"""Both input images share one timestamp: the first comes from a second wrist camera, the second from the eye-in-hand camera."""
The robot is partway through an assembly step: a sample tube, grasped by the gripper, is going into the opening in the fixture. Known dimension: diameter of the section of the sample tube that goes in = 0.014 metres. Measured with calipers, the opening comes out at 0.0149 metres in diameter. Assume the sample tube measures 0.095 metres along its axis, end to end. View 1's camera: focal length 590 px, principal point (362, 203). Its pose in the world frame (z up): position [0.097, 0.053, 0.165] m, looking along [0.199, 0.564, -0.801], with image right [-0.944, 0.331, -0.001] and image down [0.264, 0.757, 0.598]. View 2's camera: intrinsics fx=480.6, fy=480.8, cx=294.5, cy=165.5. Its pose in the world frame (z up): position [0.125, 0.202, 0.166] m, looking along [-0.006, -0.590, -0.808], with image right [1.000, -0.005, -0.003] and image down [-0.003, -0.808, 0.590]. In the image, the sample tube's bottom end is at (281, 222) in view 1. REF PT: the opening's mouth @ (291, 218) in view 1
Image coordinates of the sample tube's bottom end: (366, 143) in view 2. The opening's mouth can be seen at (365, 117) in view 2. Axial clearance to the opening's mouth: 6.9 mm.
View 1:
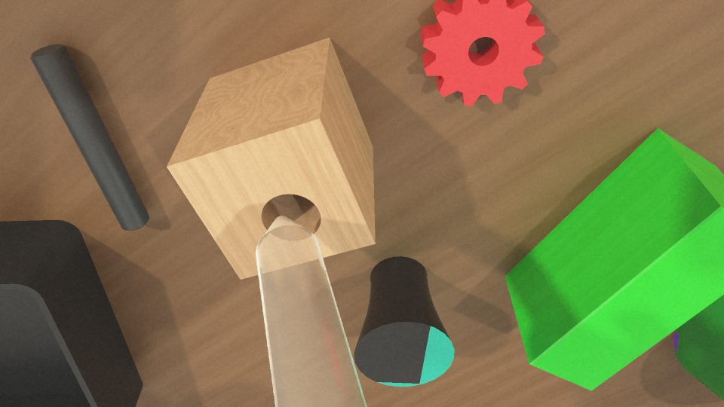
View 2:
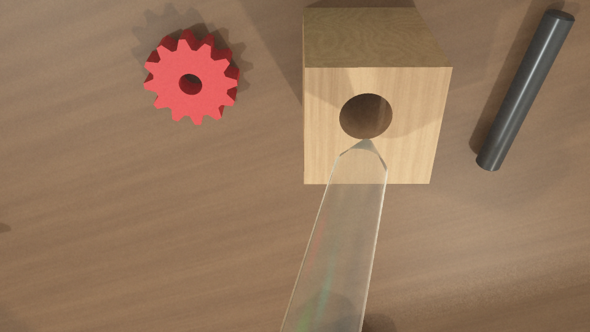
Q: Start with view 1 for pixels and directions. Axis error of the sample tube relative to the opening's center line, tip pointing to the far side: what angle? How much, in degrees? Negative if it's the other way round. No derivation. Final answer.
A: +9

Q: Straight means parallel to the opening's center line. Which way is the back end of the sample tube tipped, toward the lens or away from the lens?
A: Toward the lens

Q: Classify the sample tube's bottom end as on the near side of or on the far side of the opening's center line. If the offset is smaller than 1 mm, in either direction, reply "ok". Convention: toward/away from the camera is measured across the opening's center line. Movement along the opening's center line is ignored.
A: near side

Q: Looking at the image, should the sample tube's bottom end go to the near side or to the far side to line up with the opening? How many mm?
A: far side, 3.9 mm

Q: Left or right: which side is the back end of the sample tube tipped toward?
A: Right

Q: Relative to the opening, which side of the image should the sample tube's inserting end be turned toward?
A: Right

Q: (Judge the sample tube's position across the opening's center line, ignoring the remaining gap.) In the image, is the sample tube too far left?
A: Yes
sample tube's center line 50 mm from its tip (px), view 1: (315, 379)
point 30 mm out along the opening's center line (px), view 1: (277, 306)
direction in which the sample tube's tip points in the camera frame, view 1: [-0.23, -0.50, 0.84]
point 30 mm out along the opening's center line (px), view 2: (380, 183)
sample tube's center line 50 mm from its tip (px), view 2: (331, 286)
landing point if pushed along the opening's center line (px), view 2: (363, 130)
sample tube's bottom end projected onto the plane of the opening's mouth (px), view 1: (284, 204)

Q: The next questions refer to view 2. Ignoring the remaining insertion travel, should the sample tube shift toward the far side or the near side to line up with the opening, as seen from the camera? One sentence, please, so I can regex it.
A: It should shift toward the near side.
